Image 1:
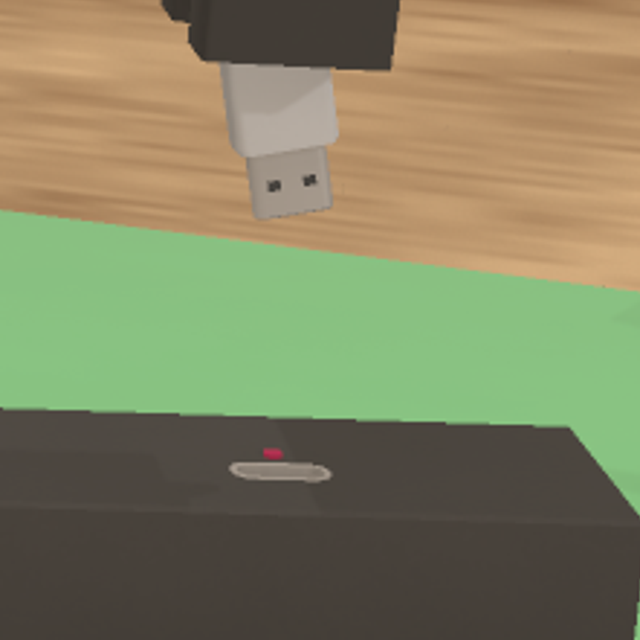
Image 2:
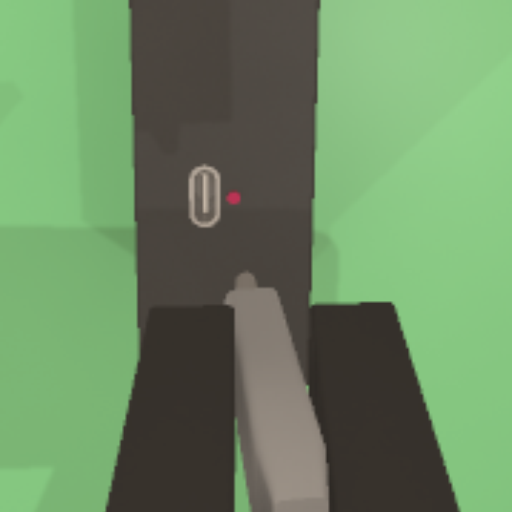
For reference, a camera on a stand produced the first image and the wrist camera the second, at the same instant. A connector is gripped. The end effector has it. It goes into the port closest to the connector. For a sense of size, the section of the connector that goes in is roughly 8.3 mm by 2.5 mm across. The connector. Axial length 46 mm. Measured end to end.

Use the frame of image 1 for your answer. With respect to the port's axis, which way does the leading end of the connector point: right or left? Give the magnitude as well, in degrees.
right, 12°
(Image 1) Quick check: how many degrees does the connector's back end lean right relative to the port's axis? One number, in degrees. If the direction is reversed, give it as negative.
-12
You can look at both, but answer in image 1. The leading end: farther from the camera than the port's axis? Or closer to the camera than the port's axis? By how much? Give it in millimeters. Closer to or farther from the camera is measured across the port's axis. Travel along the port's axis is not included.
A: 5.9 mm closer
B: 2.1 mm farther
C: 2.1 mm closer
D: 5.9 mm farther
D
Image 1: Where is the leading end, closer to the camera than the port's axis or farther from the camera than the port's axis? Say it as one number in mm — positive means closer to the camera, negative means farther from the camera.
-5.9
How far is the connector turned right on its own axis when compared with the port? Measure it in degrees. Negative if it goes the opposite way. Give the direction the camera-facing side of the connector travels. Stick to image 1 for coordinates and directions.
1
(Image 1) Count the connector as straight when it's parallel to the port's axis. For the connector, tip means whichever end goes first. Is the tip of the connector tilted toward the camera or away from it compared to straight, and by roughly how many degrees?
Toward the camera, 3°
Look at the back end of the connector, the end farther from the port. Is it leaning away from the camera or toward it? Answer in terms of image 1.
Away
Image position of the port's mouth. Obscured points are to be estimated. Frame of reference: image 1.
(280, 471)
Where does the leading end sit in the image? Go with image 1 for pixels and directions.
(293, 213)
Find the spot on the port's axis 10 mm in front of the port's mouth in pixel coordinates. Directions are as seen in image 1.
(289, 378)
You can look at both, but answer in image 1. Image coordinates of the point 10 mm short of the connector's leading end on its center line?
(280, 116)
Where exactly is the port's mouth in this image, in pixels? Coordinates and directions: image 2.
(204, 196)
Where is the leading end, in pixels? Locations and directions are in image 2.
(245, 302)
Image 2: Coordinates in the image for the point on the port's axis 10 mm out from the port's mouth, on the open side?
(202, 233)
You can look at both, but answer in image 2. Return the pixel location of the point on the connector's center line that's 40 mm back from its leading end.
(291, 498)
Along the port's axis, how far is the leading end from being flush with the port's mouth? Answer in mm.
25.5 mm
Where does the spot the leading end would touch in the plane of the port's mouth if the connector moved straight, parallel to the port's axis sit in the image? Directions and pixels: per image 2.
(244, 197)
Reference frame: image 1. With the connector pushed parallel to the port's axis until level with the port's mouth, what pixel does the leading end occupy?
(272, 450)
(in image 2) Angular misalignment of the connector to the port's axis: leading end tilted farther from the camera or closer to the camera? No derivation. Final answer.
farther
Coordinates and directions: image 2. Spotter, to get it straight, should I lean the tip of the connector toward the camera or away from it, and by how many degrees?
Toward the camera, 12°
